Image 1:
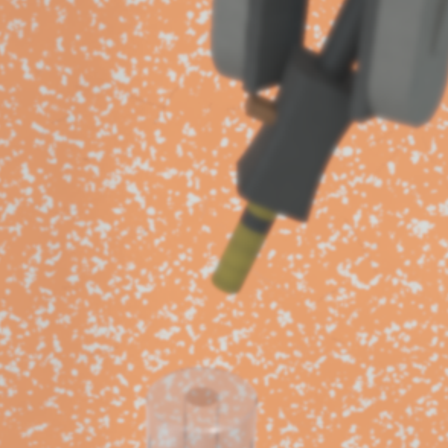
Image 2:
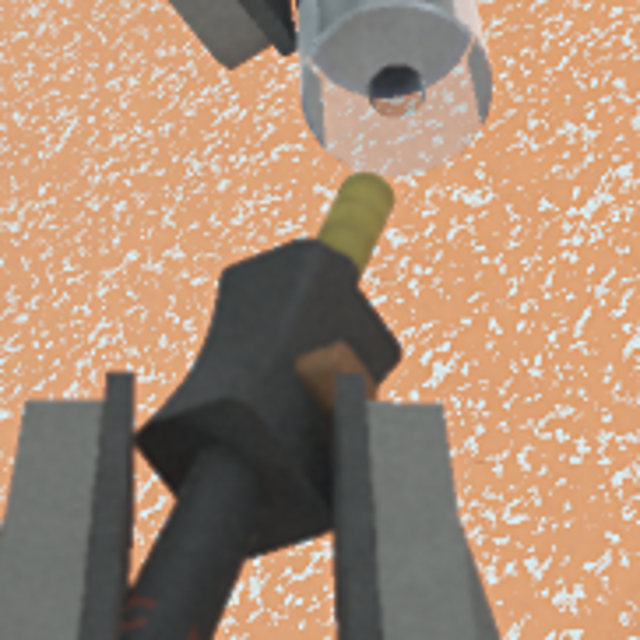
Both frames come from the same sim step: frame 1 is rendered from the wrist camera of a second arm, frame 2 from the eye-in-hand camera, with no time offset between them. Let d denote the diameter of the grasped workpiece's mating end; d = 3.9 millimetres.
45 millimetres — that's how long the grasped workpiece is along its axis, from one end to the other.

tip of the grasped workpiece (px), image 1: [225, 285]
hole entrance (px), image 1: [202, 396]
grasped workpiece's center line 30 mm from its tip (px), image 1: [332, 67]
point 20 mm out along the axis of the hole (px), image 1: [205, 263]
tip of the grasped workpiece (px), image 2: [368, 193]
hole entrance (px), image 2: [396, 91]
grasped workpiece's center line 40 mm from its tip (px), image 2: [173, 609]
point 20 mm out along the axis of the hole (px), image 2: [412, 205]
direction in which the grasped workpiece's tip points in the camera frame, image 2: [0.26, -0.50, 0.82]
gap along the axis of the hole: 17.8 mm
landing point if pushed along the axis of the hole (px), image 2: [358, 93]
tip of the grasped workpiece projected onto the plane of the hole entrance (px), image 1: [221, 403]

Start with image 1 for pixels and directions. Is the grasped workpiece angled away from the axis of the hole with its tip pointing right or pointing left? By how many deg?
left, 21°

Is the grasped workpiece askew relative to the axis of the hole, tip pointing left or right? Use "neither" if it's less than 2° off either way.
left

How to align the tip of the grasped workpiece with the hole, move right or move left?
left

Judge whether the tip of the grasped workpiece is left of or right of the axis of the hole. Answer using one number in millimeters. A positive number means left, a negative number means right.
-2.5

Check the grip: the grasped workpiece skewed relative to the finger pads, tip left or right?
left

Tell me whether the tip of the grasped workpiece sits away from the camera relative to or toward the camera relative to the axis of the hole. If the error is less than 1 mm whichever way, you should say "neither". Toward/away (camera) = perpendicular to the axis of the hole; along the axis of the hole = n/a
toward

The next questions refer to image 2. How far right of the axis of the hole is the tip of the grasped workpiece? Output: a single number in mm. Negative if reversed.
-2.9

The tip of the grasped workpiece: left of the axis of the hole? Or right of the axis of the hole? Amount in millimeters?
left, 2.9 mm
